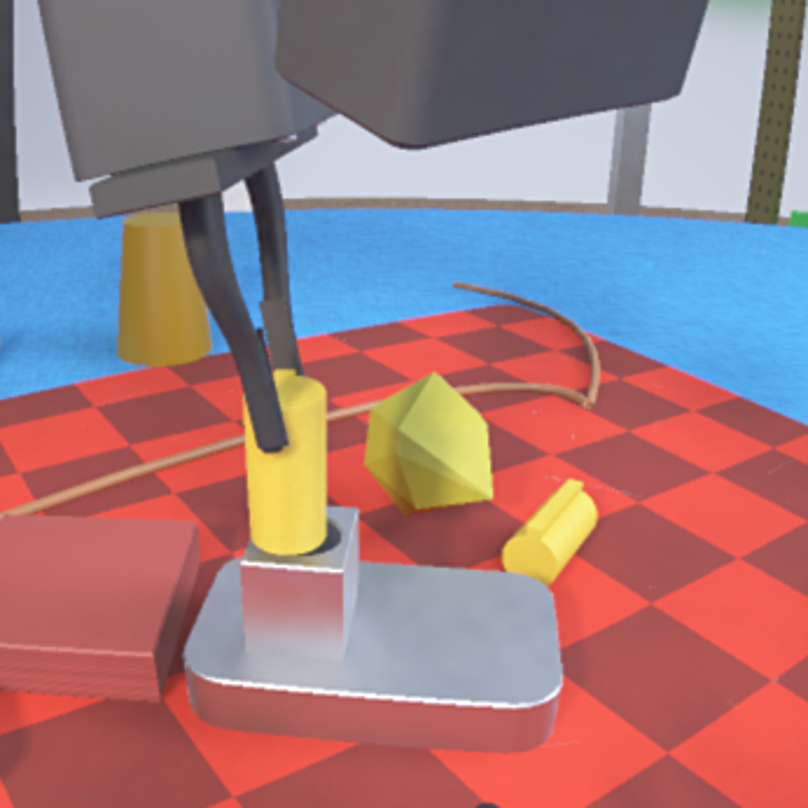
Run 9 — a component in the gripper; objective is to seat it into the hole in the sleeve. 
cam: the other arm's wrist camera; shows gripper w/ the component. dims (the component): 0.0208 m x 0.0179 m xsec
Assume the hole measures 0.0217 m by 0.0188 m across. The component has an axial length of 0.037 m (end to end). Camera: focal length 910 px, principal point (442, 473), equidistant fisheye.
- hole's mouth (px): (302, 533)
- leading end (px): (288, 532)
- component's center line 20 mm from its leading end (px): (286, 459)
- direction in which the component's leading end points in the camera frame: [-0.06, 0.86, 0.51]
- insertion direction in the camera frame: [-0.06, 0.89, 0.45]
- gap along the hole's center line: 1.4 mm
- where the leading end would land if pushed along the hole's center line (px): (288, 538)

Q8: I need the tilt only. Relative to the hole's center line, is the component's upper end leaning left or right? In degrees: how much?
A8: 1° left

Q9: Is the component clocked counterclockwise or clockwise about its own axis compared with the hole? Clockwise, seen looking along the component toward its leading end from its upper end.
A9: counterclockwise

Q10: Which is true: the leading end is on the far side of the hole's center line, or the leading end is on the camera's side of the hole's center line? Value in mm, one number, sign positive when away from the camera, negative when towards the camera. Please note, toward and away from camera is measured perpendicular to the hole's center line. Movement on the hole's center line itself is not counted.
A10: -1.9

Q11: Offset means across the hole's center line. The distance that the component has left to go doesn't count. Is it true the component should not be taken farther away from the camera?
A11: No

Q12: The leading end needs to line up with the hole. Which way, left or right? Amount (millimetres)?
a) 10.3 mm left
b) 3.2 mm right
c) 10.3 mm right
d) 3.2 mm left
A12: b

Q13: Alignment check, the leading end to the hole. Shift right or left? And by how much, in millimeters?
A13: 3.2 mm right
